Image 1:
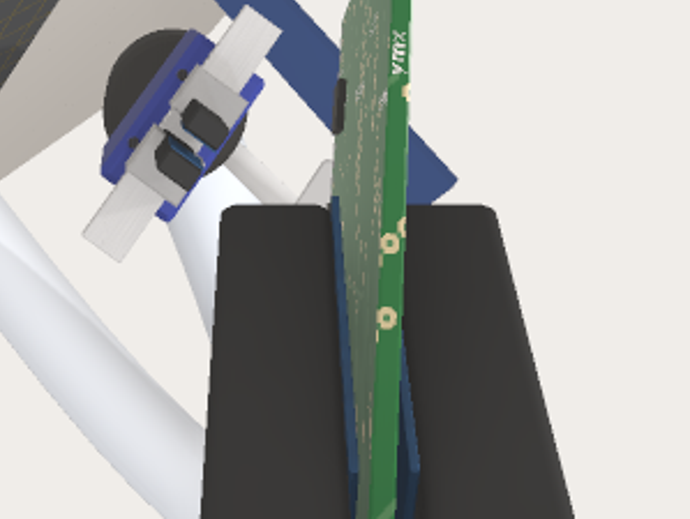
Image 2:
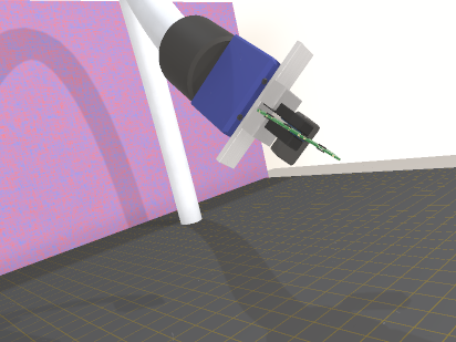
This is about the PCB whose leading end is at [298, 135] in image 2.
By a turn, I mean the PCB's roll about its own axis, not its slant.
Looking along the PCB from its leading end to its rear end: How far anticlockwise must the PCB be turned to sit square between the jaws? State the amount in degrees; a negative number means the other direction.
-5
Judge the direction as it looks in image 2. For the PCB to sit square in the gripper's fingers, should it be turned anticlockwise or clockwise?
Clockwise
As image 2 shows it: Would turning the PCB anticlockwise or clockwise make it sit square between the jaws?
Clockwise
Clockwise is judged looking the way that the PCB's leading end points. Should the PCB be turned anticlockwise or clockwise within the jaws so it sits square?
Anticlockwise
